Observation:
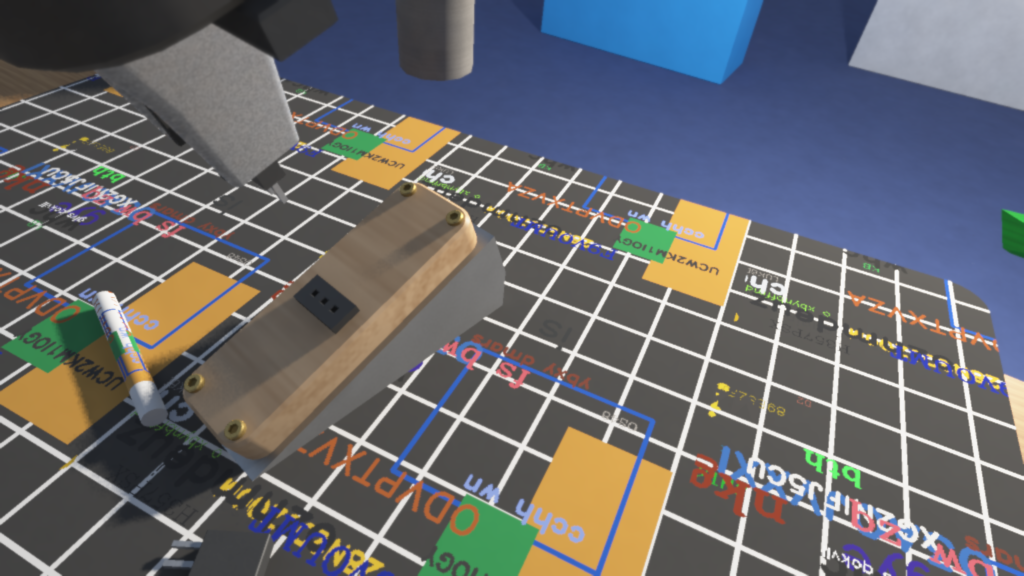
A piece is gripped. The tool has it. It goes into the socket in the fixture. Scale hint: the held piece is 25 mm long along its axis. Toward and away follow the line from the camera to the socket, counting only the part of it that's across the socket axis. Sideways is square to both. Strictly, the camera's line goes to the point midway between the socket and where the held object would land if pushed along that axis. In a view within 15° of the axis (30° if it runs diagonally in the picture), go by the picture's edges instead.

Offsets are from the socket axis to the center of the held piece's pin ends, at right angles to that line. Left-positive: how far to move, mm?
7.5 mm

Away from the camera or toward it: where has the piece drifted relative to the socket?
Away from it
